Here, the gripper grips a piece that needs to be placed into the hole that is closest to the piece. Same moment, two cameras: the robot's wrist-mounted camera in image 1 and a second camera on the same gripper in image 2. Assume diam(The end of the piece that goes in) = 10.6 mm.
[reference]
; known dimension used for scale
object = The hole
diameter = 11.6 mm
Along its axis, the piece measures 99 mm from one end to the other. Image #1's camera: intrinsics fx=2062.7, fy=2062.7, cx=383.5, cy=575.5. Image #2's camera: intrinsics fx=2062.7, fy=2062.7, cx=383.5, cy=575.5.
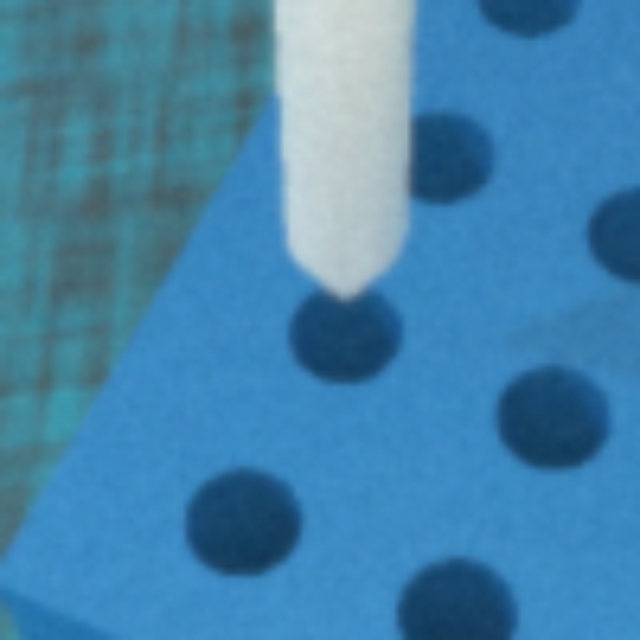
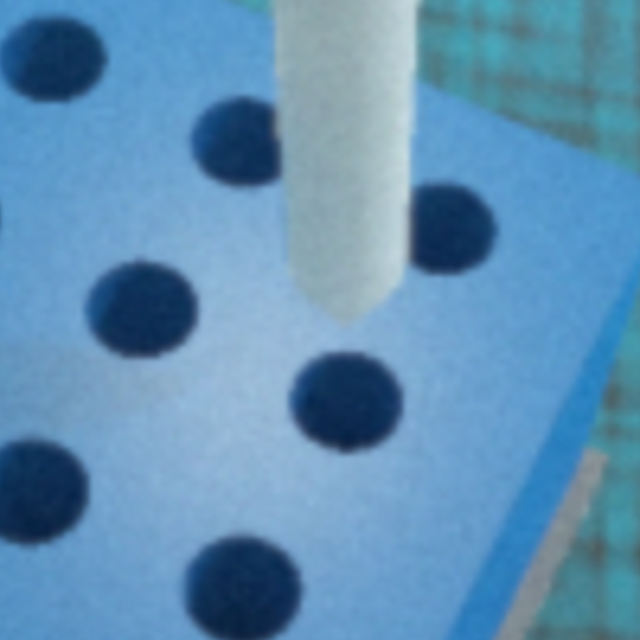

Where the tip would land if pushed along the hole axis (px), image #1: (352, 352)
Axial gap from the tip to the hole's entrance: 13.2 mm
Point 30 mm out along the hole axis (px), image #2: (362, 233)
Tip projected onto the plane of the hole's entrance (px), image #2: (339, 382)
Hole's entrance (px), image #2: (346, 401)
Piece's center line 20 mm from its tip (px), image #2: (345, 193)
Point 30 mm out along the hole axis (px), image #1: (329, 166)
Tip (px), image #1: (345, 285)
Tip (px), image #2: (345, 313)
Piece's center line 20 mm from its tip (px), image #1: (345, 163)
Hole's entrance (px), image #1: (345, 333)
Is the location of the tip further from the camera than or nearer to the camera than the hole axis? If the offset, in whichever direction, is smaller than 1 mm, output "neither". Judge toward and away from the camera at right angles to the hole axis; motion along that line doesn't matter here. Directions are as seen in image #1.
Nearer
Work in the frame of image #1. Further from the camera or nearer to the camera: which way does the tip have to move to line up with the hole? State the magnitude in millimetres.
2.2 mm further
